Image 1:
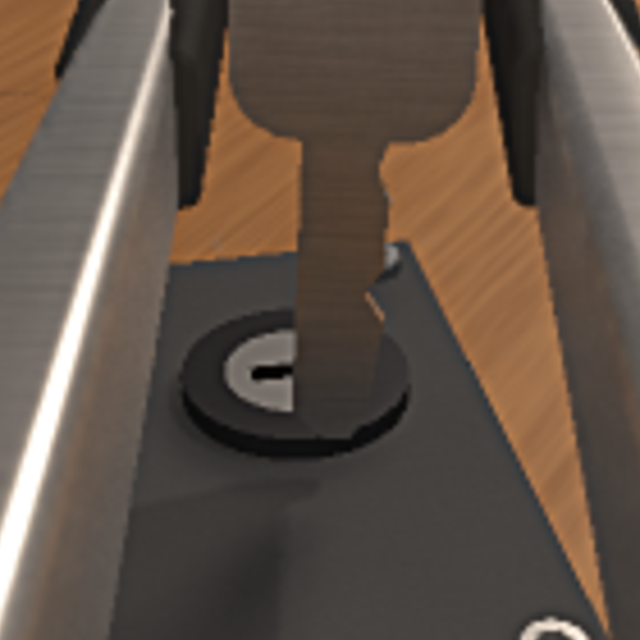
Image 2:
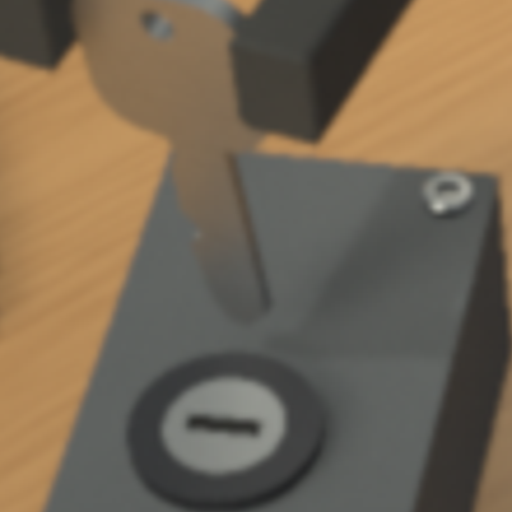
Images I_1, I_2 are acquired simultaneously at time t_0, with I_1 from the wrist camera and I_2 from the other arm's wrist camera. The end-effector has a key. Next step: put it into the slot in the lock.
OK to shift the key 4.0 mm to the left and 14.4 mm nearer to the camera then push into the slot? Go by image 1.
No. That move goes the wrong way. Turn the key 13 deg anticlockwise, as seen from its upper end. Move the key 4.0 mm to the left and 14.4 mm further from the camera. Then slide it straight in.
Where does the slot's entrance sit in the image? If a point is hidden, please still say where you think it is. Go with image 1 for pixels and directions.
(295, 369)
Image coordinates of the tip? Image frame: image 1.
(335, 433)
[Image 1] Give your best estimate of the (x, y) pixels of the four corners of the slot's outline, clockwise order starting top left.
(249, 367), (336, 358), (342, 371), (253, 382)
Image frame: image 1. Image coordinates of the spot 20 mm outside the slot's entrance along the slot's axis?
(295, 196)
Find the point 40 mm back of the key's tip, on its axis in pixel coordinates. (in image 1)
(353, 39)
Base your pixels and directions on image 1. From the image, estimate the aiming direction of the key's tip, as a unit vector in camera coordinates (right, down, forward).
[-0.04, 0.95, 0.32]
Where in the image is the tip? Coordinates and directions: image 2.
(242, 317)
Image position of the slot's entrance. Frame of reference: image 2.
(224, 425)
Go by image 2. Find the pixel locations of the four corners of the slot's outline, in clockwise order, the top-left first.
(189, 413), (264, 421), (259, 437), (183, 429)
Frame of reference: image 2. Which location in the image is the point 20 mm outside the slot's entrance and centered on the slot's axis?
(199, 309)
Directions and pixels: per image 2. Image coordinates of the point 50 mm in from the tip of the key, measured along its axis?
(159, 3)
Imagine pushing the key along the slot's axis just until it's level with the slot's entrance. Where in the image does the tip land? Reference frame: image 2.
(245, 332)
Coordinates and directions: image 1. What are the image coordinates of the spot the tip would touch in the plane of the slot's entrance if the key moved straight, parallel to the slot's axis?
(335, 456)
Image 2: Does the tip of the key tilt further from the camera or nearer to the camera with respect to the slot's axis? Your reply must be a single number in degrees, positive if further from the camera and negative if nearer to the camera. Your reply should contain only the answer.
1
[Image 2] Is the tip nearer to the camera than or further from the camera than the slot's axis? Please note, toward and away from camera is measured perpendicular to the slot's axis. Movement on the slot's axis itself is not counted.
further
